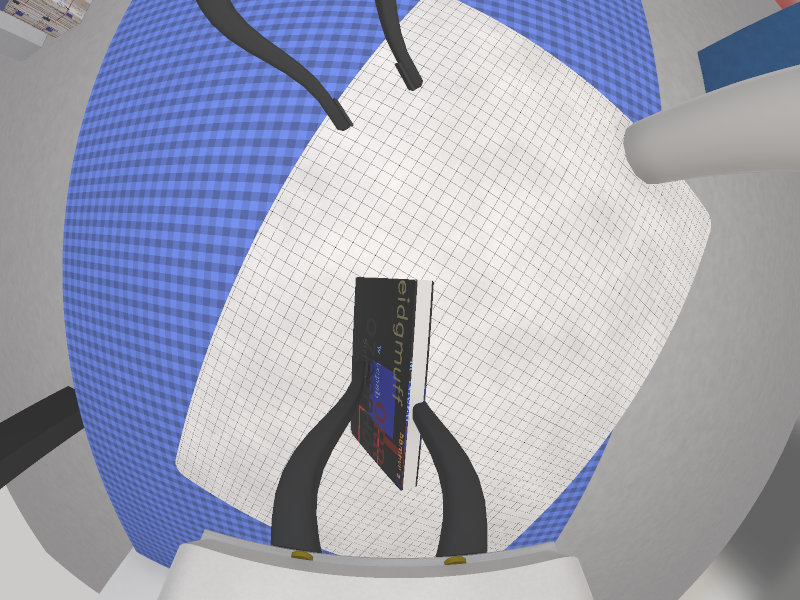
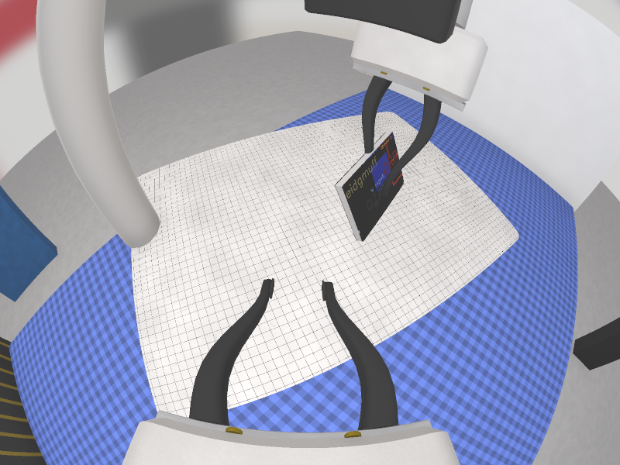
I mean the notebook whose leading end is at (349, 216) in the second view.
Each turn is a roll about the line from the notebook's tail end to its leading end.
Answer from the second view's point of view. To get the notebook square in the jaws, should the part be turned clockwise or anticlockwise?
Clockwise
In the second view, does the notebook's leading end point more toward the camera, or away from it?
Toward
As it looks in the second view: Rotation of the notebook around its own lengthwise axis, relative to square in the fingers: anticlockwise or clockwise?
Anticlockwise
